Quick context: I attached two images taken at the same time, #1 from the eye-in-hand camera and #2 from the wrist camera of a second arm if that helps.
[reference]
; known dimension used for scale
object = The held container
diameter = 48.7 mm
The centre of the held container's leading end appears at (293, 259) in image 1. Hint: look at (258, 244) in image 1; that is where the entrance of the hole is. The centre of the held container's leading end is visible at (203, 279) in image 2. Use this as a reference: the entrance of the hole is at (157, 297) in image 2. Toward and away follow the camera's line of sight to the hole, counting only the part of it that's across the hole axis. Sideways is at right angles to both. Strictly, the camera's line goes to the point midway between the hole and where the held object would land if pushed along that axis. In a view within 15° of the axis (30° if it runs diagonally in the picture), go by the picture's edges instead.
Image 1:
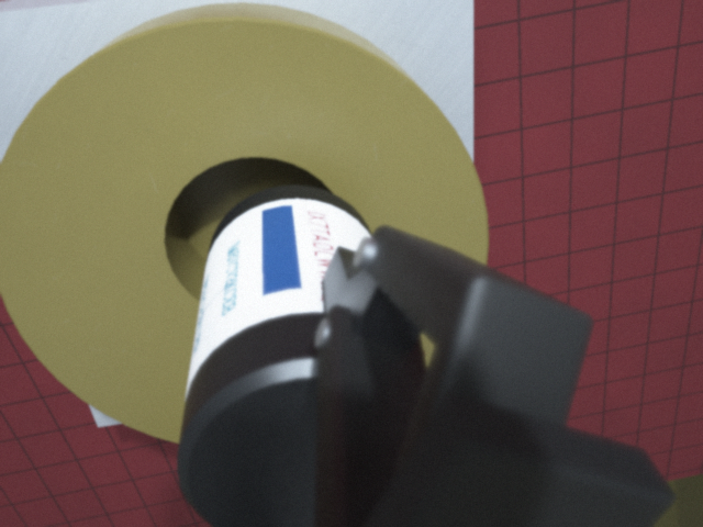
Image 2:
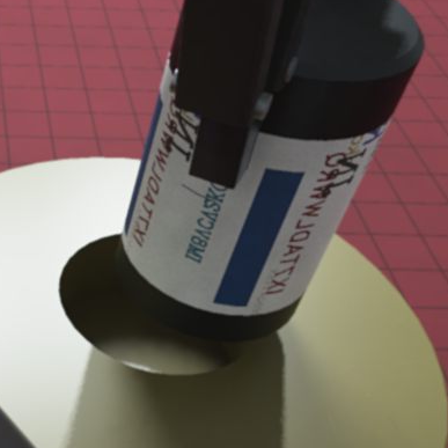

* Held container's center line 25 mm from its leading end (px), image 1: (297, 306)
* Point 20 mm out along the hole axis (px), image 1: (257, 277)
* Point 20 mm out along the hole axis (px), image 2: (173, 244)
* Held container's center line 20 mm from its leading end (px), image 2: (224, 223)
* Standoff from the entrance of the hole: 9.9 mm
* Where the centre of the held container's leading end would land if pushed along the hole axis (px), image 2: (195, 304)
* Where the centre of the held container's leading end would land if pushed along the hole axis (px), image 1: (292, 244)
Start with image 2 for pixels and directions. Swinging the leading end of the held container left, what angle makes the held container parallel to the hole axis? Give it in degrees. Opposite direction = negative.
-1
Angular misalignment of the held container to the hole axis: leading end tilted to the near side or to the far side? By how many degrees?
0°
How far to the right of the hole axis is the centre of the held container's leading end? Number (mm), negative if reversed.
10.0
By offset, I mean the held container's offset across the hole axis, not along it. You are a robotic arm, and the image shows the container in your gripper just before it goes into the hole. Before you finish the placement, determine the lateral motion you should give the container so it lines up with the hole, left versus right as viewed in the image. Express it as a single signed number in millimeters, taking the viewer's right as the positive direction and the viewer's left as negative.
-10.0 mm
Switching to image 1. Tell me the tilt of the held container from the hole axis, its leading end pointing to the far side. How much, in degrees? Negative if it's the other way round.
0
